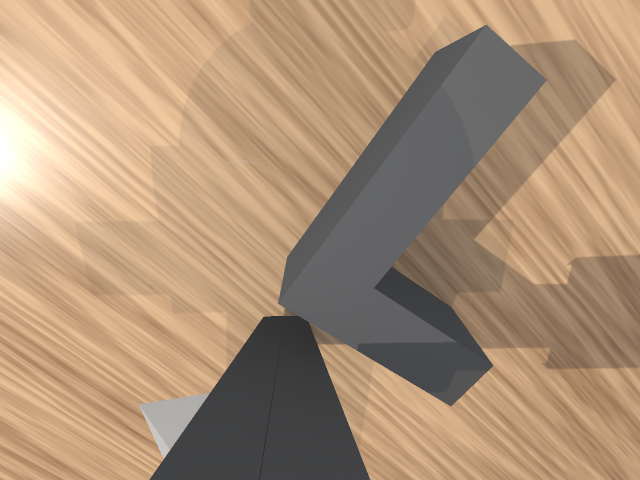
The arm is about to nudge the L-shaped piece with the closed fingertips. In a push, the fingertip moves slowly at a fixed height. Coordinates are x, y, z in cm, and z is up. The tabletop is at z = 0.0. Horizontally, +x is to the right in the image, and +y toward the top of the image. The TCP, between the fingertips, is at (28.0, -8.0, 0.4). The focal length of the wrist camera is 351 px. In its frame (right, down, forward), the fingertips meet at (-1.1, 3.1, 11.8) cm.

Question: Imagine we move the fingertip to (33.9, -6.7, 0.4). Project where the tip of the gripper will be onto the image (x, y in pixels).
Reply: (464, 296)

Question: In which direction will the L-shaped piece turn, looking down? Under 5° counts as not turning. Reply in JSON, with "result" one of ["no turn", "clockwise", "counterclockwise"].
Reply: {"result": "counterclockwise"}
